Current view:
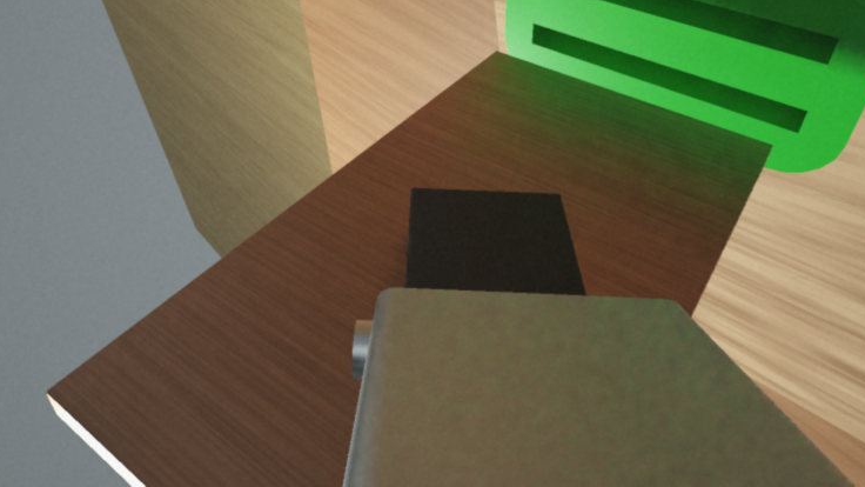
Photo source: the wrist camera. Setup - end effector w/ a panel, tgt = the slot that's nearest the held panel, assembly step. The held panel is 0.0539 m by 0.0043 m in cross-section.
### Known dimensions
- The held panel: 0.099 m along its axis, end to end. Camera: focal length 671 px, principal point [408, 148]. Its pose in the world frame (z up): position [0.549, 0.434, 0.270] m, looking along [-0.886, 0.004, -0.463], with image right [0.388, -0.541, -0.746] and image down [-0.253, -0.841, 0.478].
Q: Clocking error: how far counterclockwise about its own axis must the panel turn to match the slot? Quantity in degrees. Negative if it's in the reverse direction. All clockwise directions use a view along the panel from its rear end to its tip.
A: 0.6
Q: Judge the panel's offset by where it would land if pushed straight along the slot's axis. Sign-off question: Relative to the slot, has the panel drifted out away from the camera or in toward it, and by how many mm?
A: Out away from the camera, 1 mm
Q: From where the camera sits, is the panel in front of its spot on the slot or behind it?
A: behind
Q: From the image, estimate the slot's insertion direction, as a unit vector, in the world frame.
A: [-0.12, 0.14, -0.98]
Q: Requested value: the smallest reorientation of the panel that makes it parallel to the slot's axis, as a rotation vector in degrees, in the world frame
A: [3, -7, -1]
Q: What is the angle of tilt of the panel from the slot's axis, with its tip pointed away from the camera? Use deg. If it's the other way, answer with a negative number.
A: 7.3
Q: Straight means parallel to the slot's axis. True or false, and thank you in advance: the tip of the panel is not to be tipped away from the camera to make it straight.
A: True
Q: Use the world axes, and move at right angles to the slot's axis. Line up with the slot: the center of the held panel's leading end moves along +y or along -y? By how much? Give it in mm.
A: -y, 1 mm
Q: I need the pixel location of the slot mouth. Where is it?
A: [654, 73]
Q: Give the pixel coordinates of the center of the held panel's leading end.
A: [619, 102]
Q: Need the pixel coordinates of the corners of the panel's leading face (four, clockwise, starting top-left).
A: [496, 50], [773, 144], [765, 164], [494, 68]
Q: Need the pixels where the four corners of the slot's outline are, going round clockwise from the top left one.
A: [533, 23], [807, 111], [798, 133], [531, 43]
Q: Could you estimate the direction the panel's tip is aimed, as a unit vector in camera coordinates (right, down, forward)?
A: [0.59, -0.47, 0.66]
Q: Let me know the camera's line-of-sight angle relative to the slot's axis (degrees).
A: 37.5 degrees
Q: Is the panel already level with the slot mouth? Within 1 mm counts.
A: no
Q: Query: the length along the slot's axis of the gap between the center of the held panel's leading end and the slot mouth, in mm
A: 12 mm
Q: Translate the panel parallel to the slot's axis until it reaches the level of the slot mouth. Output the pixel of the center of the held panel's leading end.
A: [644, 71]
